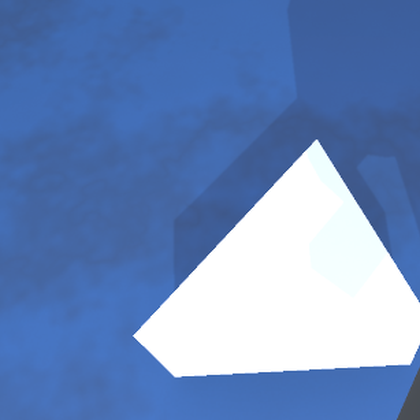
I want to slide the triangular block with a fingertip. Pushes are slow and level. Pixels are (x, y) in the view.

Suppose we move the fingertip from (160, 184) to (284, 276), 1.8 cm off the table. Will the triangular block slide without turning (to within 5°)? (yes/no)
yes

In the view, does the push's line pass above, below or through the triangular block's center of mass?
Through it

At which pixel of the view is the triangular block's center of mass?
(299, 286)

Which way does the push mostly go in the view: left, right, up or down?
right
